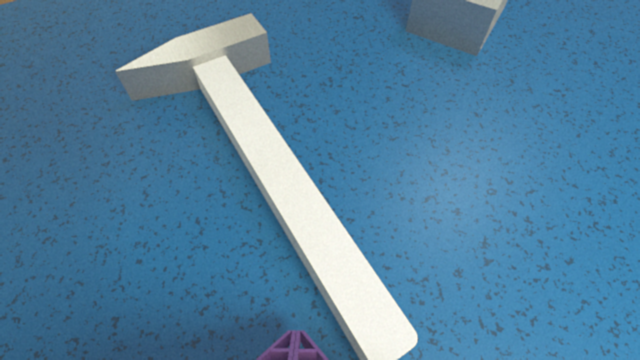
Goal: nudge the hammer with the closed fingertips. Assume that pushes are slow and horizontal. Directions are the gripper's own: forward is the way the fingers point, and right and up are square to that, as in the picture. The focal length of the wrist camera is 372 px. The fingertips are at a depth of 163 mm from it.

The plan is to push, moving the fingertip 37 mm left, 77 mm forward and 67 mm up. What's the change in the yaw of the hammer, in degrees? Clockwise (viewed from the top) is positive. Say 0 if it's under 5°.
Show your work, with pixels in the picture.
The push goes from [296, 335] to [240, 150].
In the picture, it goes mostly up.
The center of mass is at [216, 68].
The push's line passes through the center of mass.
Pushing up, through the center of mass, slides it with almost no turn.
Answer: 0

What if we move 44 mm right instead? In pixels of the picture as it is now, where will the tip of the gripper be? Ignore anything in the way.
[396, 336]

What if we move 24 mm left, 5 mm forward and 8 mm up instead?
[242, 312]

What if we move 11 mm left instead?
[271, 335]
